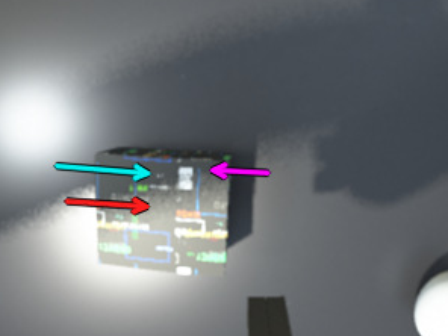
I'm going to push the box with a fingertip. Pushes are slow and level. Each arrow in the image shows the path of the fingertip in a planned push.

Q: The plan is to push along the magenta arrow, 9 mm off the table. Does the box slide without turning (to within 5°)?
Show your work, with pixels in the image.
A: The push goes from (267, 172) to (212, 170).
In the image, it goes mostly left.
The center of mass is at (166, 207). Projected to the push's height, it's at (170, 202).
The push's line passes above the center of mass.
Pushing left, above the center of mass, turns it counterclockwise.
Answer: No
